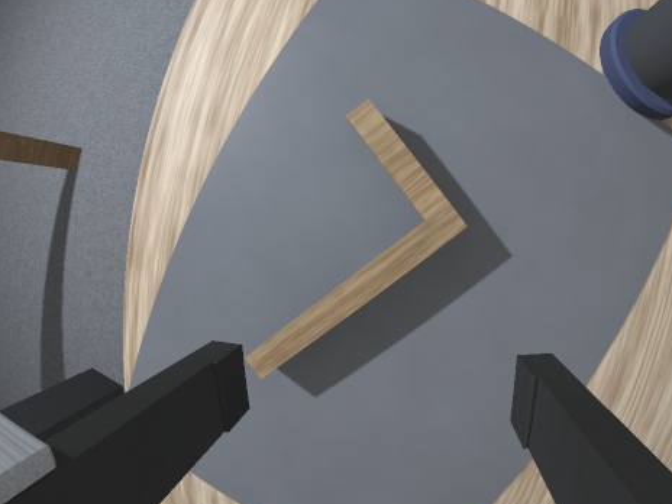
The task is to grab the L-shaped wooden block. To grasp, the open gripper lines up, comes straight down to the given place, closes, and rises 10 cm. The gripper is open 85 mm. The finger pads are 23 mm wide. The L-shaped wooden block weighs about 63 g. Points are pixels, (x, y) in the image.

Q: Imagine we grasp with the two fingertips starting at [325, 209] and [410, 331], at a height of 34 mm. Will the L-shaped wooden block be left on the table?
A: Yes
